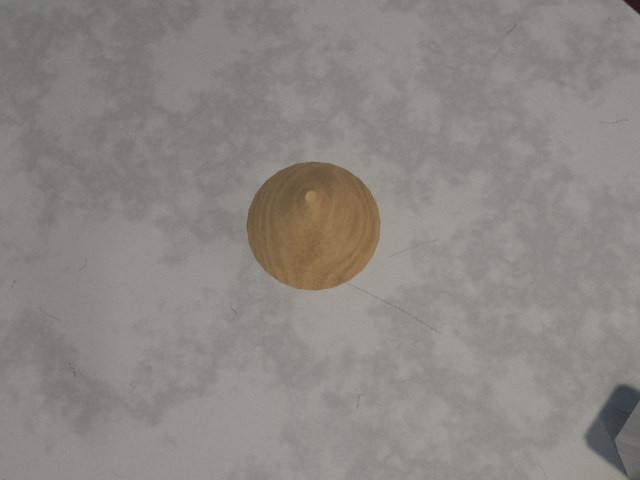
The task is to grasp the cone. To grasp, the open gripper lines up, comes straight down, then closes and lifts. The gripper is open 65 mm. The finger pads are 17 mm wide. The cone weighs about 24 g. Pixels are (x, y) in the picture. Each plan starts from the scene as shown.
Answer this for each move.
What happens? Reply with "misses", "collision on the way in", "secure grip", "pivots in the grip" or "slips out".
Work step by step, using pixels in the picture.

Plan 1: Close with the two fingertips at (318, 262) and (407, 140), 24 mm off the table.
Way in: clear.
The fingers overlap it by 10 mm from their tips.
They meet a corner or a slope.
That's too steep for friction to hold.
Answer: slips out

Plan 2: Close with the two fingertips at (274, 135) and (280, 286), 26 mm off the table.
Way in: clear.
The fingers overlap it by 10 mm from their tips.
They meet a corner or a slope.
That's too steep for friction to hold.
Answer: slips out
